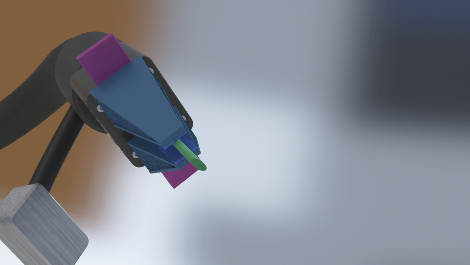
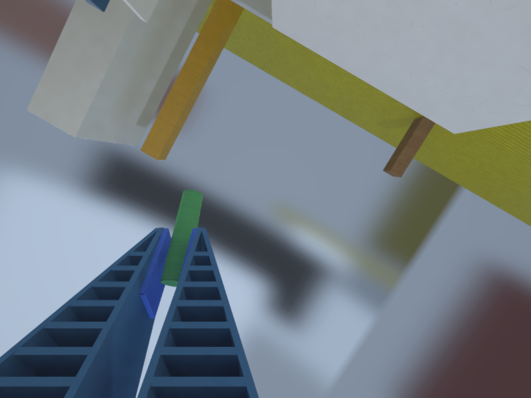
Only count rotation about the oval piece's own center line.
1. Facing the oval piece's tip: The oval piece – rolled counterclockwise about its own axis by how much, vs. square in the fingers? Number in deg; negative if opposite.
18
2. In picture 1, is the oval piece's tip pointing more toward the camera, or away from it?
toward
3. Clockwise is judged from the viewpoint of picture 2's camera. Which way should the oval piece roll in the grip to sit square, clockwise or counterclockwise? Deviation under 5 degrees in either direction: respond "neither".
counterclockwise
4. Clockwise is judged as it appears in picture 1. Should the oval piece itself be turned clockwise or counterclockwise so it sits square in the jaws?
clockwise
